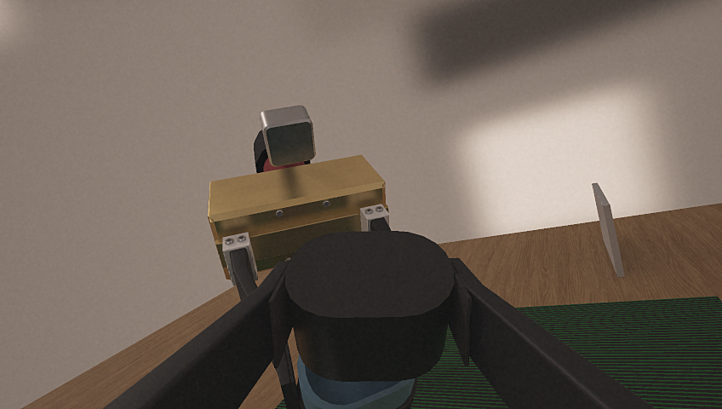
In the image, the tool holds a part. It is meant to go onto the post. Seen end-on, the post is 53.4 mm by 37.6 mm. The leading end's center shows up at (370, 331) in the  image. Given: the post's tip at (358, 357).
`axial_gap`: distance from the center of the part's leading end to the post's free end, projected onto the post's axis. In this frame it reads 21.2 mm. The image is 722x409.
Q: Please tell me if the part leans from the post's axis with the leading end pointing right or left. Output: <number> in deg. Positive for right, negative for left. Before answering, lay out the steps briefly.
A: Leading end at (370, 331)
30 mm back along its center line: (369, 278)
If it were straight, that would be at (374, 286)
The difference has a component of 5.2 px left
At about 2.83 px/mm, that's 5.2 / 2.83 = 1.8 mm
Its tail end leans asin(1.8 / 30) = 3° that way, so its leading end points right
So: 3

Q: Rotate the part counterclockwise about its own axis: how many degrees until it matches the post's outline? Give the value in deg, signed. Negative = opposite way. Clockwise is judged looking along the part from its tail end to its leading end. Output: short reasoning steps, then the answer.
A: Across its leading end, its midline runs from (297, 333) to (443, 330)
Matched to the post, that would run from (299, 358) to (433, 308)
So it's rolled about 23° clockwise
So: 23

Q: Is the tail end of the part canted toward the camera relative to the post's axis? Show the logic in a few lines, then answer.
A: Leading end at (370, 331)
30 mm back along its center line: (369, 278)
If it were straight, that would be at (374, 286)
The difference has a component of 8.5 px away from the camera
At about 2.3 px/mm, that's 8.5 / 2.3 = 3.7 mm
Its tail end leans asin(3.7 / 30) = 7° that way, so its leading end points toward the camera
So: no

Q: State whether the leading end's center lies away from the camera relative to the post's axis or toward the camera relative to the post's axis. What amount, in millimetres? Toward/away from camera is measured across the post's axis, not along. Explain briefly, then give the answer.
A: Leading end at (370, 331), post at (358, 357)
Gap along the axis ≈ 21.2 mm
Pushed straight on, it lands at (368, 357)
Its miss has a component of 0.8 px away from the camera
Scale that way ≈ 2.2 px/mm
Offset = 0.8 / 2.2 = 0.4 mm
So: away, 0.4 mm

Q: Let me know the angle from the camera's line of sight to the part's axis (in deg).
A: 38°

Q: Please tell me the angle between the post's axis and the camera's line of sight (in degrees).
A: 27°

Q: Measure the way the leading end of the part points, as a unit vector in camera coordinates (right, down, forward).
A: [0.03, 0.83, 0.56]

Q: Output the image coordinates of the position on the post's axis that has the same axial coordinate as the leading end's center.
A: (360, 332)

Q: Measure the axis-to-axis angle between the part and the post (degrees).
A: 8°
